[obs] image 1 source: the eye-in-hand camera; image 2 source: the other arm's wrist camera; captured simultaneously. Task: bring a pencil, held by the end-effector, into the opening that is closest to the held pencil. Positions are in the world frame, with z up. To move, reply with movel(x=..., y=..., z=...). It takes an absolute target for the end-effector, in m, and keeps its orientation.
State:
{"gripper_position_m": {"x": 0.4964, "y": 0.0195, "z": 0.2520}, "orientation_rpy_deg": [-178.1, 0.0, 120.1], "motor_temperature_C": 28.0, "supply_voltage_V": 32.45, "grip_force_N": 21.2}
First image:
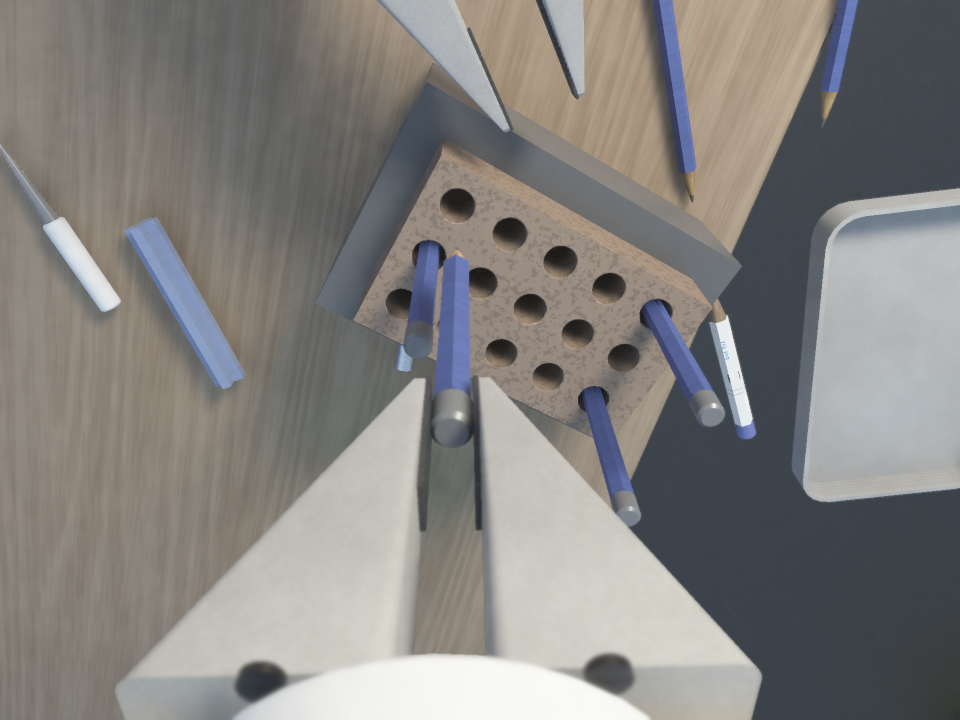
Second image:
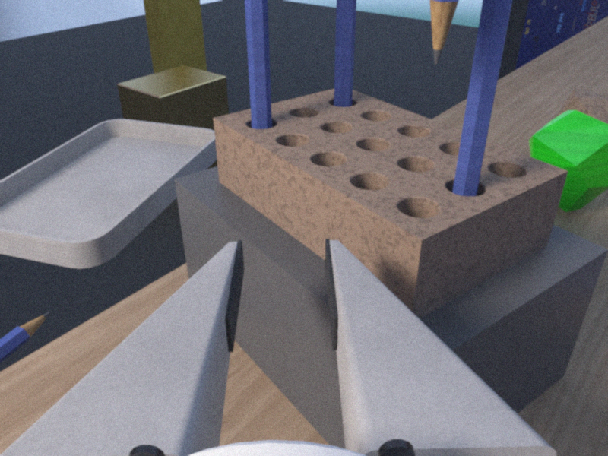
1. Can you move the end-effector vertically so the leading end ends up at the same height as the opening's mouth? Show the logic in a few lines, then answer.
Now at {"x": 0.4964, "y": 0.0195, "z": 0.2520}
Move by {"x": 0.0000, "y": 0.0000, "z": -0.0435}
x: 0.4964 + 0.0000 = 0.4964
y: 0.0195 + 0.0000 = 0.0195
z: 0.2520 - 0.0435 = 0.2085
Final answer: movel(x=0.4964, y=0.0195, z=0.2085)
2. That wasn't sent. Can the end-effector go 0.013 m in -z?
movel(x=0.4964, y=0.0195, z=0.2390)
